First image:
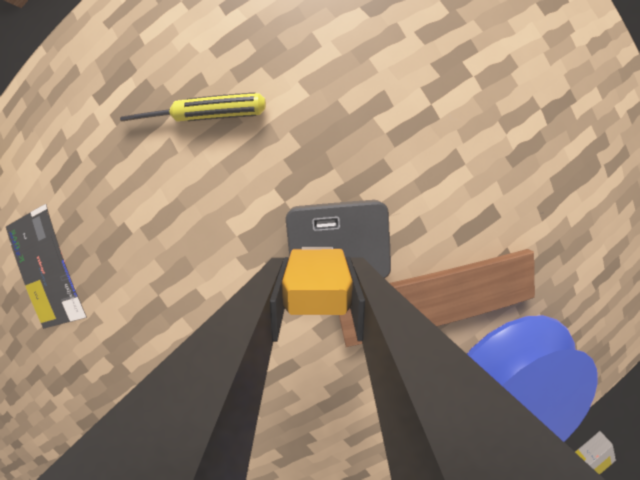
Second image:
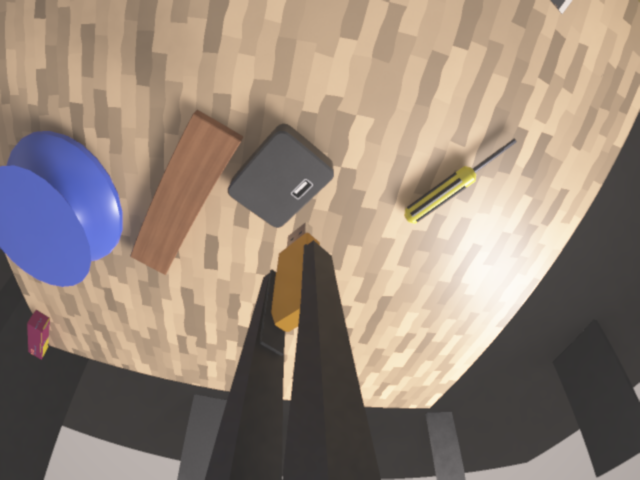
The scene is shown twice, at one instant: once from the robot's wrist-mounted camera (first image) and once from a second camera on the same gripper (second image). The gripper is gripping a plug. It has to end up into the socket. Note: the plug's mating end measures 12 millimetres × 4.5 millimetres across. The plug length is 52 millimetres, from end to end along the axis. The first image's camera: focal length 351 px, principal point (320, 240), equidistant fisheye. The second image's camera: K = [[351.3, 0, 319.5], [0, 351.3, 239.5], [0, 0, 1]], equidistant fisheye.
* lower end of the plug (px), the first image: (317, 252)
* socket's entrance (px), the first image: (326, 223)
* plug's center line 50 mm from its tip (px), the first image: (317, 299)
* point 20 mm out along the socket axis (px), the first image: (327, 230)
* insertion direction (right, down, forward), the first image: [-0.01, -0.21, 0.98]
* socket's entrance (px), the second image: (301, 189)
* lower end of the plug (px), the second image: (300, 231)
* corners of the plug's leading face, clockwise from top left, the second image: (287, 235), (306, 221), (312, 227), (294, 241)
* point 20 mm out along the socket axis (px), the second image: (300, 207)
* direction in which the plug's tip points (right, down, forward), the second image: [-0.01, -0.61, 0.79]
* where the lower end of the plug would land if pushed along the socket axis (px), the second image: (303, 180)
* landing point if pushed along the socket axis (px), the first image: (317, 229)
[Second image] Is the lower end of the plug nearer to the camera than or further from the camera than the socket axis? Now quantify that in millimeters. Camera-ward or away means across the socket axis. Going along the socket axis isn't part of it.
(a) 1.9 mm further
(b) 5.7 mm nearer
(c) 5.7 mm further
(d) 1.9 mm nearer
b
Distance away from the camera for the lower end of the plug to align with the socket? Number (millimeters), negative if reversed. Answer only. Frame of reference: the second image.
5.7
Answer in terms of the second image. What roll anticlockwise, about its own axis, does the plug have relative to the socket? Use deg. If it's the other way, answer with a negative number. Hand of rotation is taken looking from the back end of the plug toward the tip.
-4.7
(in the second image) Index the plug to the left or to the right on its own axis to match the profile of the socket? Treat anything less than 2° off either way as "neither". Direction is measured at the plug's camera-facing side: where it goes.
left
